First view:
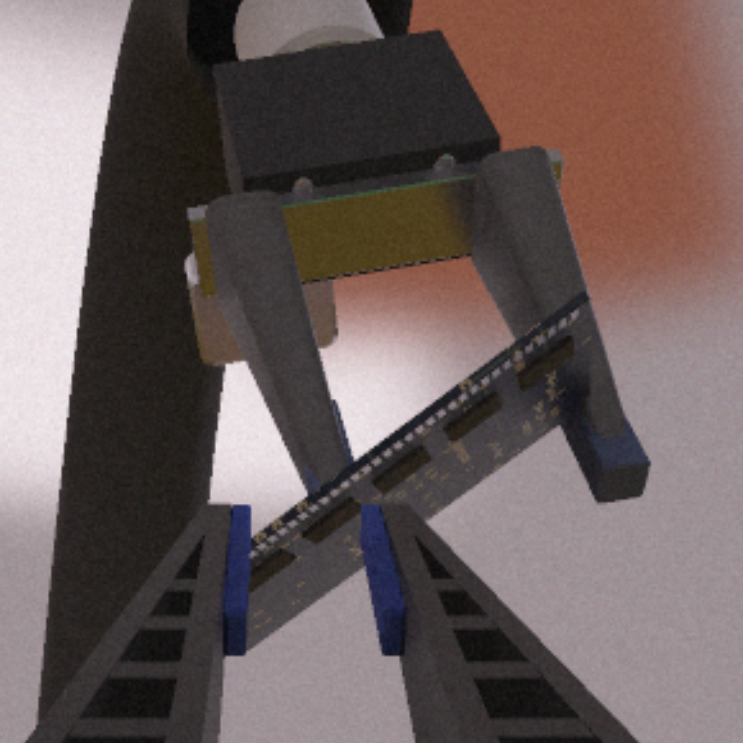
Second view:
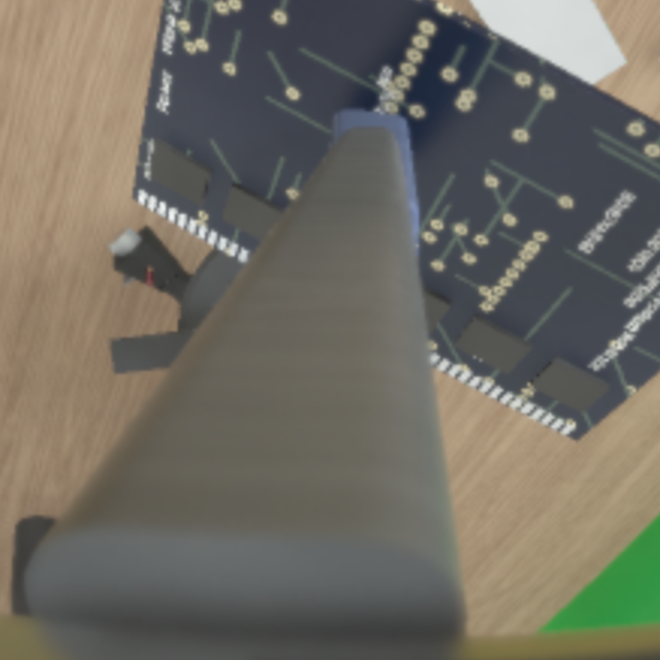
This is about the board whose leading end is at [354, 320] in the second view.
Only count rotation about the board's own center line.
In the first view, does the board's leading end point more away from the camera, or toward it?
toward
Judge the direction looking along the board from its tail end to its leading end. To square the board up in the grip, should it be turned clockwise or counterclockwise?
counterclockwise
